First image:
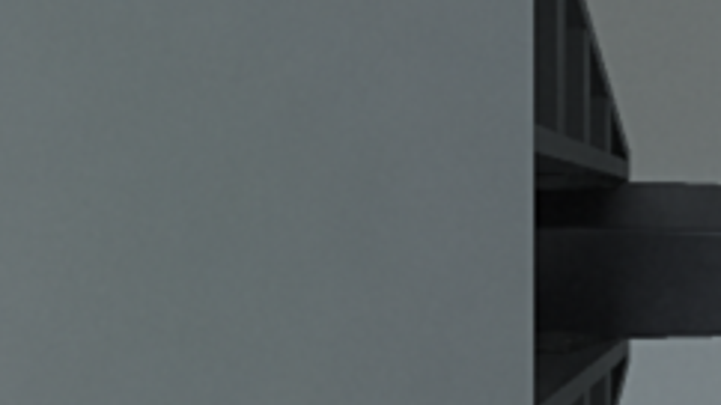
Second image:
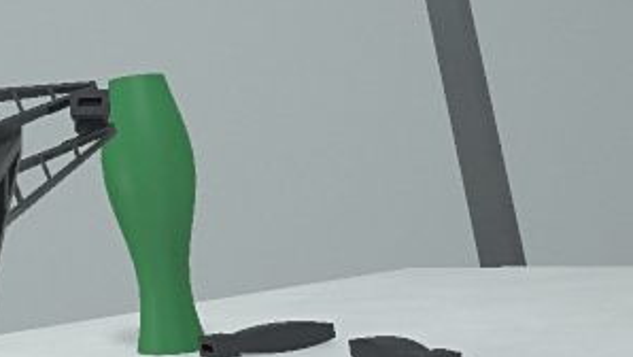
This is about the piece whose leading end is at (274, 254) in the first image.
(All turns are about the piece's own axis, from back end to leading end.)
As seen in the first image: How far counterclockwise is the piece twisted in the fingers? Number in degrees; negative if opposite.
19.4

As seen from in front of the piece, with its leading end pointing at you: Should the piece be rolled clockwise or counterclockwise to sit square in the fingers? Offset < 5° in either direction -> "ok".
counterclockwise

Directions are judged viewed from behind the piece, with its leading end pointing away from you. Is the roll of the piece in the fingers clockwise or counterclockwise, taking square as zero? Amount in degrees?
counterclockwise, 19.4°
